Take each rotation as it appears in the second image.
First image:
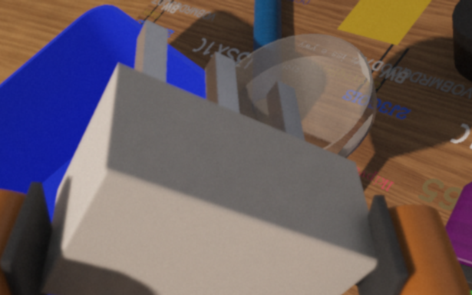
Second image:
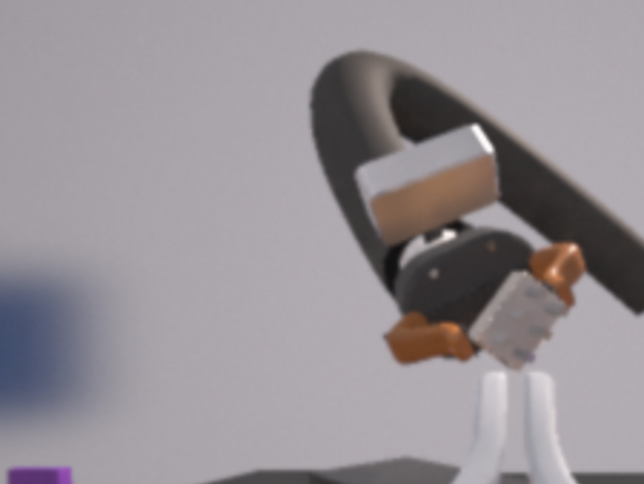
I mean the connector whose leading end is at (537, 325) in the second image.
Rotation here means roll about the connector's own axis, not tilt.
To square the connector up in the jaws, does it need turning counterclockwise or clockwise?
clockwise
